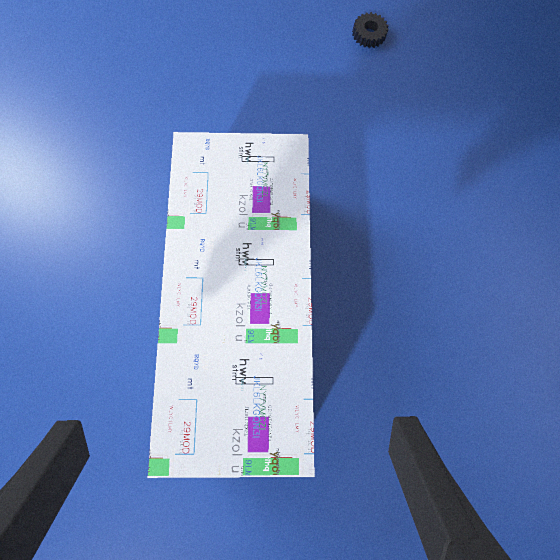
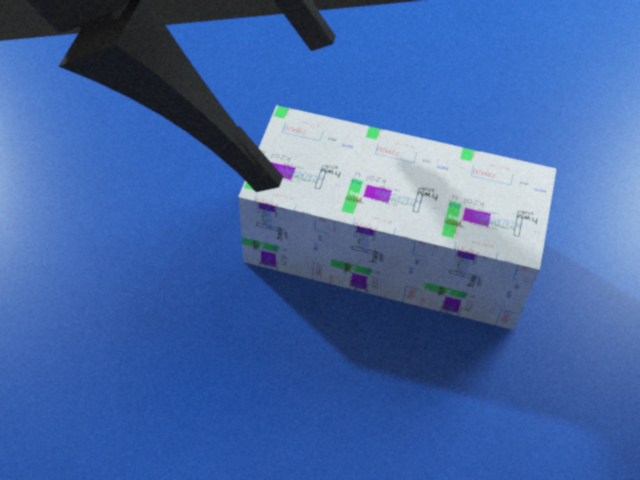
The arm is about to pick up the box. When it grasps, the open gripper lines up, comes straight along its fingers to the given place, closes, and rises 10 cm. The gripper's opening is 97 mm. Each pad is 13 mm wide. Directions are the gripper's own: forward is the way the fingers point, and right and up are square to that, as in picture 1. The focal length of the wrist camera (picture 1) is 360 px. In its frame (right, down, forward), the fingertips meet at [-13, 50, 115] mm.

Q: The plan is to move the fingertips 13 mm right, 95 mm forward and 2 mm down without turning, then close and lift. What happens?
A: A finger hits the box on the way in.

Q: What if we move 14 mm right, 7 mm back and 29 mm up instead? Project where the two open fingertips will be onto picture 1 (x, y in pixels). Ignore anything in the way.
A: [103, 378] and [460, 375]
